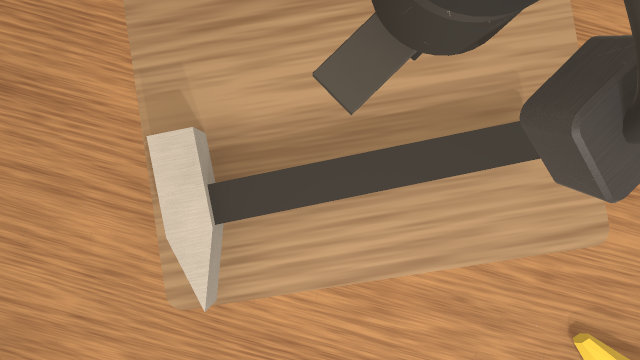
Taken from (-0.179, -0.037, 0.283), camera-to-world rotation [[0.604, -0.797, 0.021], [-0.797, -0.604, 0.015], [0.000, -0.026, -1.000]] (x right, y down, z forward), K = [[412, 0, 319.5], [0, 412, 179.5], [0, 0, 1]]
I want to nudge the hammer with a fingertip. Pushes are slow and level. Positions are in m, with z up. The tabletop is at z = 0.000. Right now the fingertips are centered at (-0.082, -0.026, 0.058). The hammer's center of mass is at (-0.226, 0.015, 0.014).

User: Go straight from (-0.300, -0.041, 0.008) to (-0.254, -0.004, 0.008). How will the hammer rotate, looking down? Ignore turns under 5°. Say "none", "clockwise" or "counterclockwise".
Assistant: none
